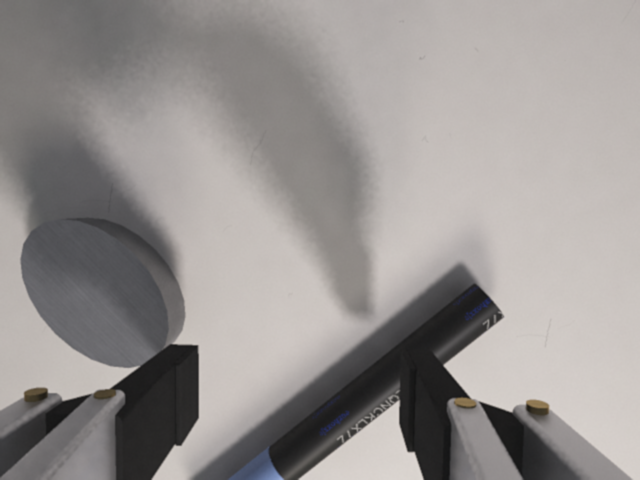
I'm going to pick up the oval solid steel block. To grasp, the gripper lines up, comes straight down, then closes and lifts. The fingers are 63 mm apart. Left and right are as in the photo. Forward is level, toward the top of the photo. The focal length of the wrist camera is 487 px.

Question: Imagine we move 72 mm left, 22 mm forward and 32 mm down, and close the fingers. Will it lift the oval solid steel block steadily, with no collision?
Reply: Yes

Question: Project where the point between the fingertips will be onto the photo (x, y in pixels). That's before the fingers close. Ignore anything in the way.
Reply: [115, 295]
